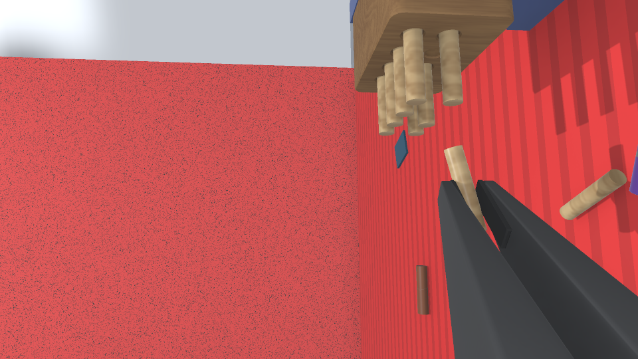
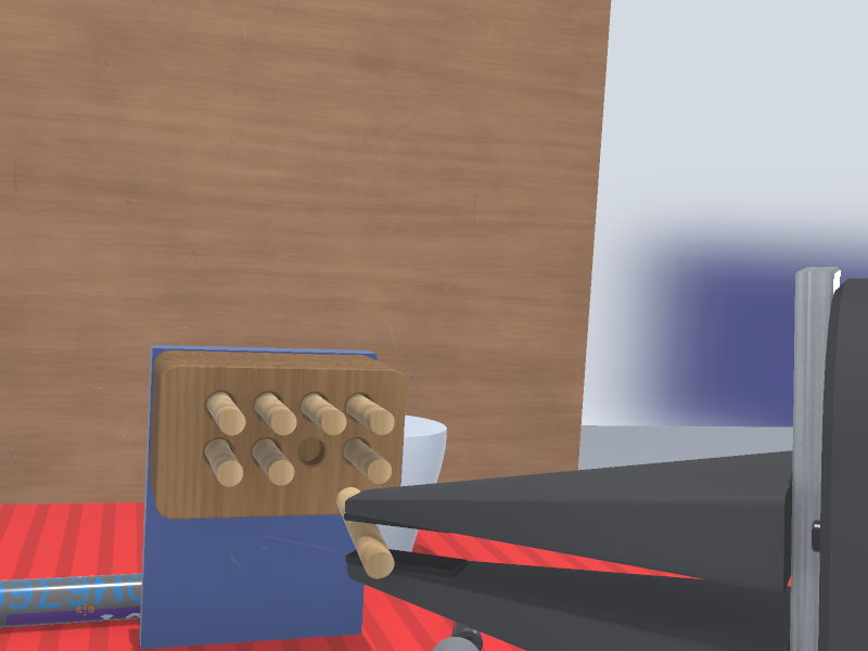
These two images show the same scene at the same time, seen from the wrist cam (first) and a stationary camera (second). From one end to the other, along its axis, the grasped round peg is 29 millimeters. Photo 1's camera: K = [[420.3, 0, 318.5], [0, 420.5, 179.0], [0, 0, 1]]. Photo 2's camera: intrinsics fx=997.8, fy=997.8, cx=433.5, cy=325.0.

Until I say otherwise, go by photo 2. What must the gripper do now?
Tilt the grasped round peg's back end 13° toward the top of the picture, pivoting on its tip. Move the grasped round peg 1.4 mm left and 3.7 mm toward the top of the picture. Then push it straight in.
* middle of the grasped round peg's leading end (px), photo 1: [452, 148]
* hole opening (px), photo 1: [434, 53]
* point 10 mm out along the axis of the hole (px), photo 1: [436, 79]
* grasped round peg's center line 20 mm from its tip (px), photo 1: [469, 205]
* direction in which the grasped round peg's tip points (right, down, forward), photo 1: [-0.23, -0.96, 0.14]
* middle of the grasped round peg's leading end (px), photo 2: [349, 499]
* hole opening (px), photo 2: [312, 452]
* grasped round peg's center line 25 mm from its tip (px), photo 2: [375, 555]
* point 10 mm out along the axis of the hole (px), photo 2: [320, 460]
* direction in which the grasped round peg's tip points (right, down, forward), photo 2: [-0.29, -0.31, 0.91]
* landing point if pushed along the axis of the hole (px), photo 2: [317, 465]
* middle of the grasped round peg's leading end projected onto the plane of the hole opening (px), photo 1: [446, 51]
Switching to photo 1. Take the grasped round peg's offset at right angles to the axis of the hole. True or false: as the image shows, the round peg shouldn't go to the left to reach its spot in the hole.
False
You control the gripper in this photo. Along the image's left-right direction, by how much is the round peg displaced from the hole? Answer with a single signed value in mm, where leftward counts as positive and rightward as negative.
-4.0 mm
